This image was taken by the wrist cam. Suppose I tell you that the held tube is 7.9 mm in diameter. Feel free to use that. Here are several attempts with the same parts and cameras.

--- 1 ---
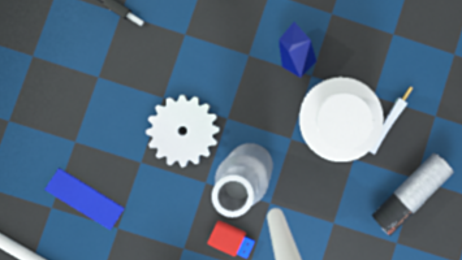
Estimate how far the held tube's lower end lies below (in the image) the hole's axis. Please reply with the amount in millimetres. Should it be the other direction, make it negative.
0.6

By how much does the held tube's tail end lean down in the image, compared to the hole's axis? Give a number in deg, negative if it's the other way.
-5.4

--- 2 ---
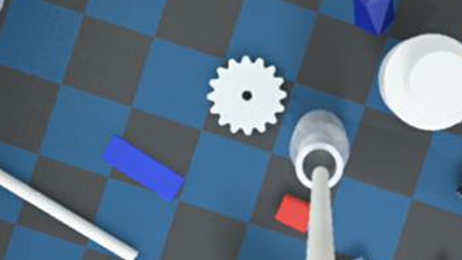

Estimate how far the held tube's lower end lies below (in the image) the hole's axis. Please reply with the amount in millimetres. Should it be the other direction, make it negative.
3.6

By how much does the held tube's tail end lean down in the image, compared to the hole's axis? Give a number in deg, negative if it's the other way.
-0.1

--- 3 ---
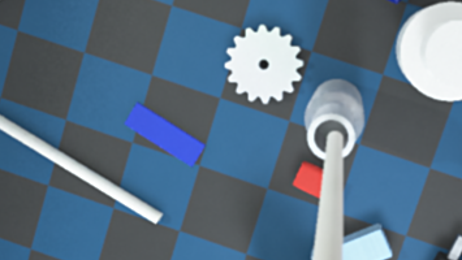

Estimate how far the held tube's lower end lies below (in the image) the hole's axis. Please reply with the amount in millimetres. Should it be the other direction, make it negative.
0.1

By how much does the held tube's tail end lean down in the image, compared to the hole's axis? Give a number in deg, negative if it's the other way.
2.9
